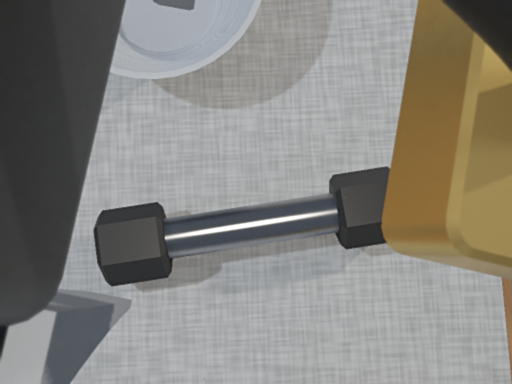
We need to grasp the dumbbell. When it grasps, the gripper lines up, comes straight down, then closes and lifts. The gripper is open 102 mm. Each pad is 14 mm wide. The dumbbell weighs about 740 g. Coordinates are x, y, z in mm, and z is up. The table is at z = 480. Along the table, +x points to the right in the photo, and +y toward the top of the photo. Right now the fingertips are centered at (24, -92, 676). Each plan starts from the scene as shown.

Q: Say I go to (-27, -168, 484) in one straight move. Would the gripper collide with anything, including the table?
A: Yes

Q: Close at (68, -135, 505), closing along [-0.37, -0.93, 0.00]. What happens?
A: A finger hits the dumbbell on the way in.
